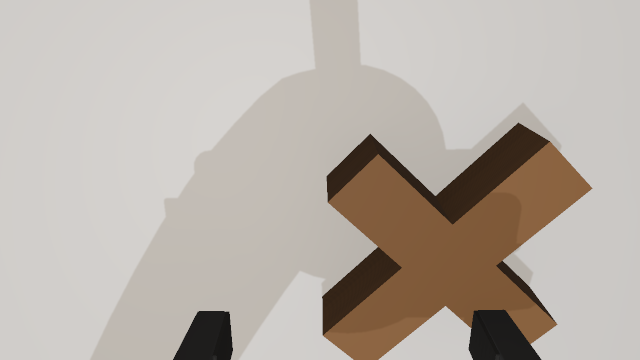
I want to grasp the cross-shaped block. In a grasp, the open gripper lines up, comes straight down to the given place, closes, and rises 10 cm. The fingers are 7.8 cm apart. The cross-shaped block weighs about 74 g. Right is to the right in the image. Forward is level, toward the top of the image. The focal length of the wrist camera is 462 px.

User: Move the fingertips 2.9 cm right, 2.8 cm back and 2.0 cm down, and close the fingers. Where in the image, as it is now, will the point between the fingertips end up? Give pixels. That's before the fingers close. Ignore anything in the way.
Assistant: (421, 355)

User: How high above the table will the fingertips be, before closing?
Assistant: 1.1 cm

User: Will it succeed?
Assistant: No
